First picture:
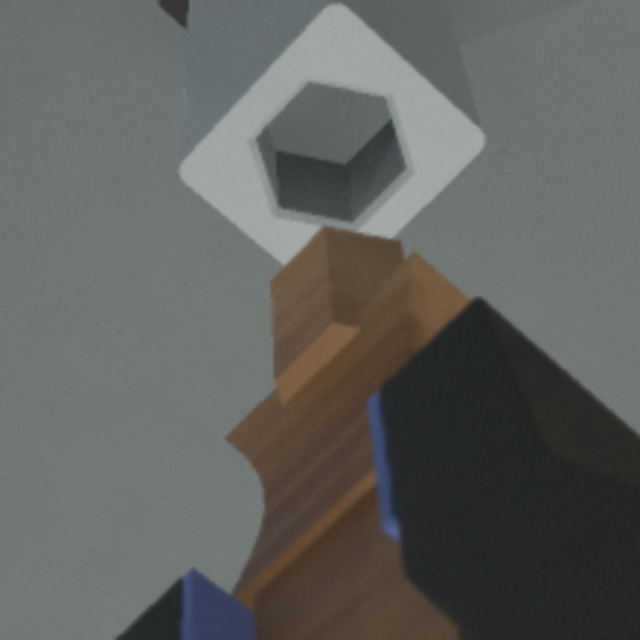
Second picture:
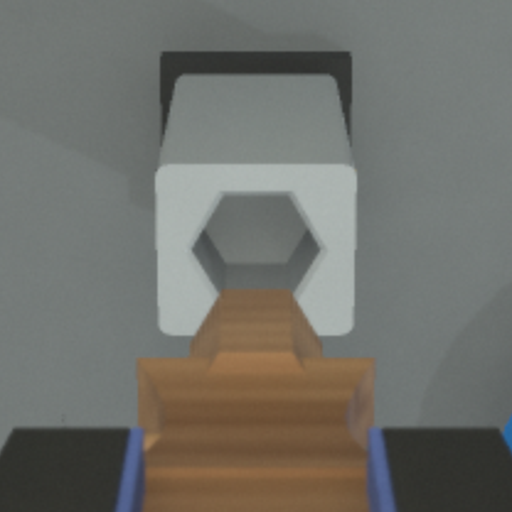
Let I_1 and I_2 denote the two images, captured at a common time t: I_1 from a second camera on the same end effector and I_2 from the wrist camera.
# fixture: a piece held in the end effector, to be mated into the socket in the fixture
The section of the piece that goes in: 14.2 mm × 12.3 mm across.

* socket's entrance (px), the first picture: (331, 156)
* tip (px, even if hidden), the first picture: (346, 291)
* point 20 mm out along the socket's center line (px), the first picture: (339, 233)
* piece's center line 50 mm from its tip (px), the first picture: (378, 590)
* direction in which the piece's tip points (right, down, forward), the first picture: [0.00, -0.56, 0.83]
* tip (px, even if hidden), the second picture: (255, 340)
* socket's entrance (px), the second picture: (255, 251)
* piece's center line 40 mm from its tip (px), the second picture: (255, 496)
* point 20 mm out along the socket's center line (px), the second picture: (255, 301)
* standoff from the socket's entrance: 33.2 mm
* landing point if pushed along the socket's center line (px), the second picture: (255, 251)
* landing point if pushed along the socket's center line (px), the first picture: (331, 156)
